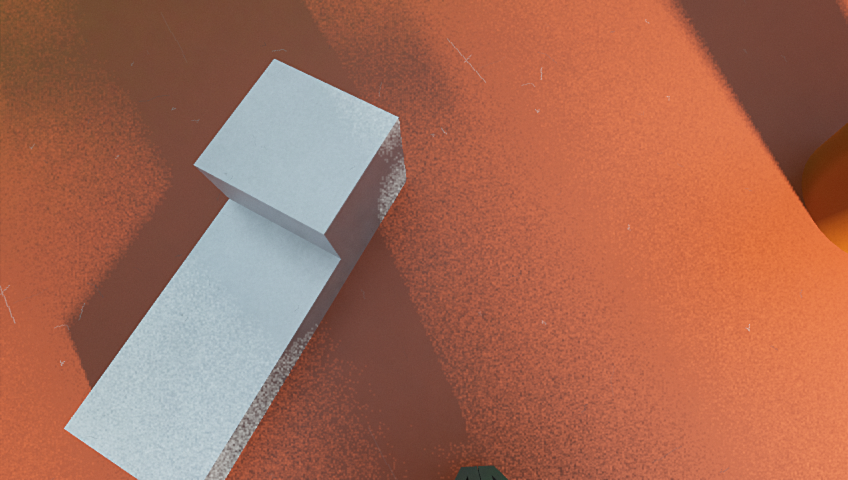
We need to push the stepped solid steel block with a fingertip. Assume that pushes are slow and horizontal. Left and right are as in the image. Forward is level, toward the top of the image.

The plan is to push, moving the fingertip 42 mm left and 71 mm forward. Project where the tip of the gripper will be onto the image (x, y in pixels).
(327, 213)

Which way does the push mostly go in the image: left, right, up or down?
up

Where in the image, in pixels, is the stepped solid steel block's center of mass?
(273, 250)

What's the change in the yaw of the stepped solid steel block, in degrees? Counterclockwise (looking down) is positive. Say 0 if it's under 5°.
19

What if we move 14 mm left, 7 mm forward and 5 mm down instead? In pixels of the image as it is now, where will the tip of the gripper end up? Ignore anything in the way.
(421, 443)

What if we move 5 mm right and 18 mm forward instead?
(495, 400)
